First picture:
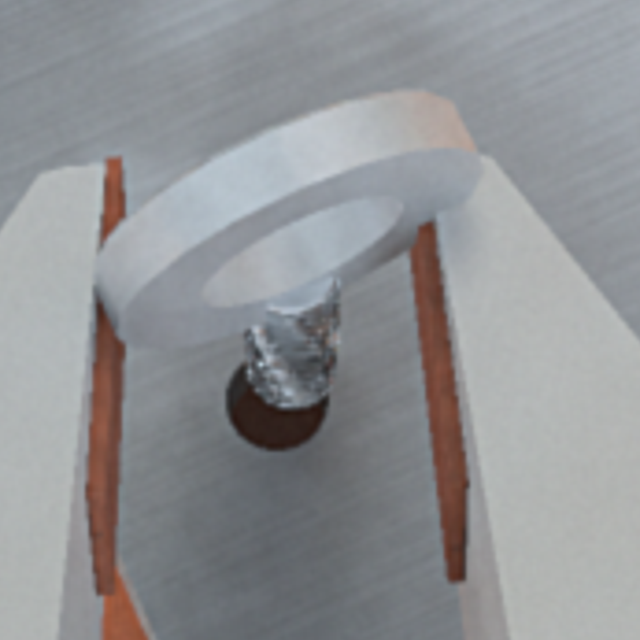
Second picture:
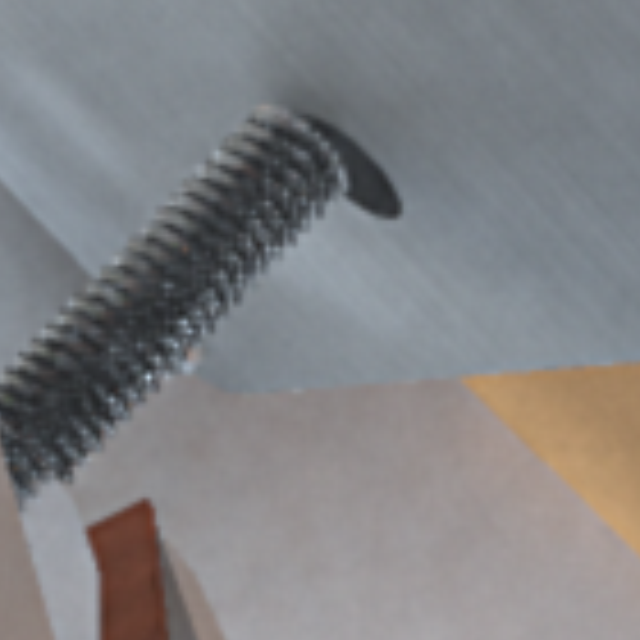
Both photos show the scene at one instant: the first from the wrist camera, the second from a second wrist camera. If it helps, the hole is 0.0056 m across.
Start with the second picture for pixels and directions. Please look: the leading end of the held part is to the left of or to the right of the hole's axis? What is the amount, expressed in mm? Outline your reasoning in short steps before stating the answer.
Tip at (304, 145), hole at (346, 167)
Gap along the axis ≈ 0.2 mm
Pushed straight in, it lands at (306, 142)
Its miss has a component of 45.4 px left
Scale that way ≈ 25.74 px/mm
Offset = 45.4 / 25.74 = 1.8 mm
So: left, 1.8 mm
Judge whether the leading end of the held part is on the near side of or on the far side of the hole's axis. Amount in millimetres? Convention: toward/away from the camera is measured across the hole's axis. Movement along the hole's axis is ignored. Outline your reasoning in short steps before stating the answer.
The second picture: tip at (304, 145), hole at (346, 167)
The first picture: tip at (292, 365), hole at (277, 400)
Let g be the gap along the axis, d the offset away from the second picture's camera, and s the offset to the right in the second picture
s ≈ -1.8 mm
In the second picture it looks 0.5 mm out along the axis: 0.94 g + 0.33 d = 0.5
In the first picture it looks 1.8 mm out along the axis: 0.23 g + 0.81 d - 0.54 s = 1.8
Solving: g = 0.2 mm, d = 1.0 mm
So: far side, 1.0 mm
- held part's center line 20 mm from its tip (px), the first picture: (289, 257)
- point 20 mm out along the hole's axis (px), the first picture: (273, 297)
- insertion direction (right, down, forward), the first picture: [0.00, 0.35, 0.94]
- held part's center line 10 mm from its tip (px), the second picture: (132, 325)
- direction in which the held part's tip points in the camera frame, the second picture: [0.68, -0.70, 0.21]
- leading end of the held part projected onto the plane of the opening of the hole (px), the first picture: (292, 366)
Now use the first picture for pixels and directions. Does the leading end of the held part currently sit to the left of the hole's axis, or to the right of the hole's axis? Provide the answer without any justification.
right
